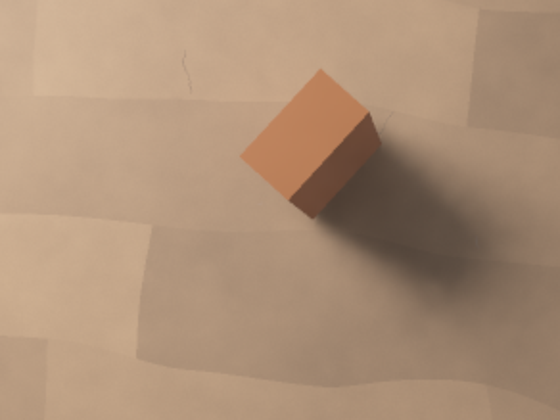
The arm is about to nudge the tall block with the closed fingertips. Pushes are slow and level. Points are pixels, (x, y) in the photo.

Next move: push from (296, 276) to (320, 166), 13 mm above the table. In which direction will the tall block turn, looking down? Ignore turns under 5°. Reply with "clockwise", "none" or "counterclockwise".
none
